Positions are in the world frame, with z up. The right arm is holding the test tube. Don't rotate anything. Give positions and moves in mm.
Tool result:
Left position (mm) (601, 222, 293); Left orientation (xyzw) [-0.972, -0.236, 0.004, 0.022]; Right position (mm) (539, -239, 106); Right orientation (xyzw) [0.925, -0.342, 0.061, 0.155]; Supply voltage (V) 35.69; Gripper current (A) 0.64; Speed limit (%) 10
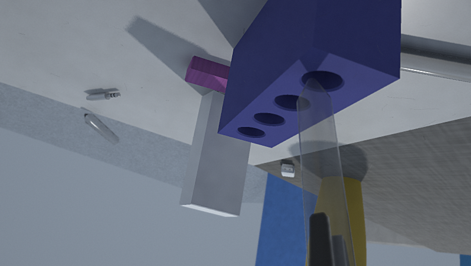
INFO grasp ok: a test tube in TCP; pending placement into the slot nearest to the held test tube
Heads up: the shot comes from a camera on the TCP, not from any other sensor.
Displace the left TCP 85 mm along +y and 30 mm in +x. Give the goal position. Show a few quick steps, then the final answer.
Now at (601, 222, 293)
Move by (30, 85, 0)
x: 601 + 30 = 631
y: 222 + 85 = 307
z: 293 + 0 = 293
=> (631, 307, 293)
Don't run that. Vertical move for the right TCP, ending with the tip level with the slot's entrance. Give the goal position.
(539, -239, 104)
